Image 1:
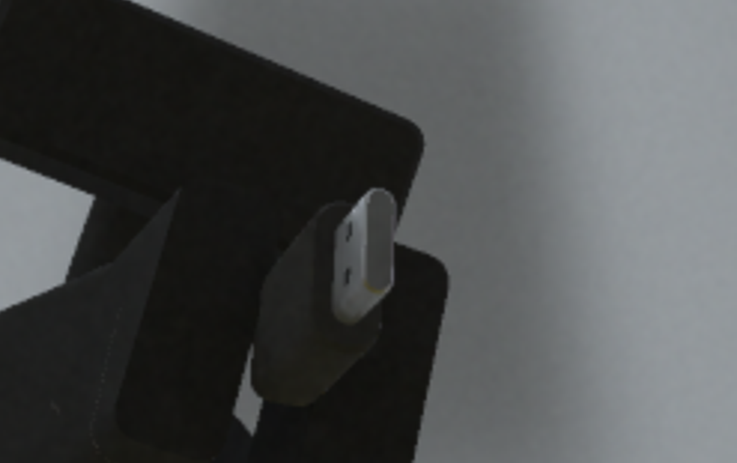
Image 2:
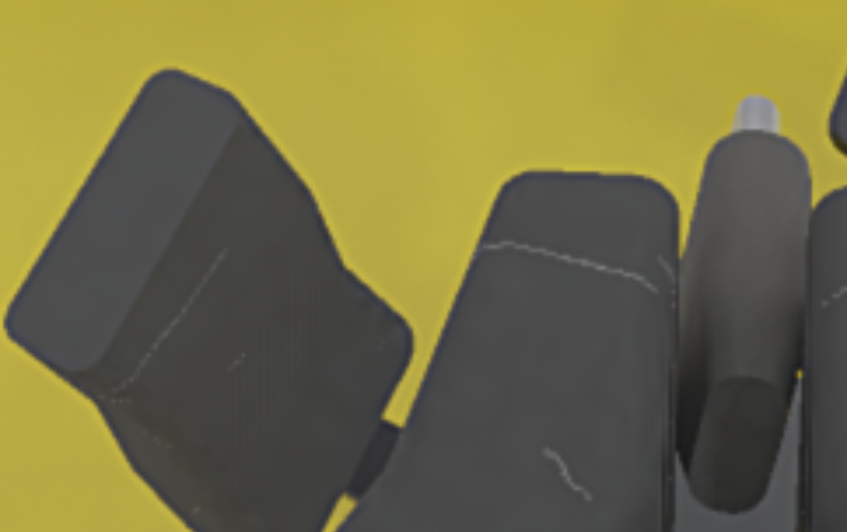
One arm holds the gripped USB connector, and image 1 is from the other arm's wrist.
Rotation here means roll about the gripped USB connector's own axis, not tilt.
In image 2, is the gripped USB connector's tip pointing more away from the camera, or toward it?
away
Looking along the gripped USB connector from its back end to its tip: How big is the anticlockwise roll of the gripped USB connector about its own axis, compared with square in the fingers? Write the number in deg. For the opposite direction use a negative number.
-10.5
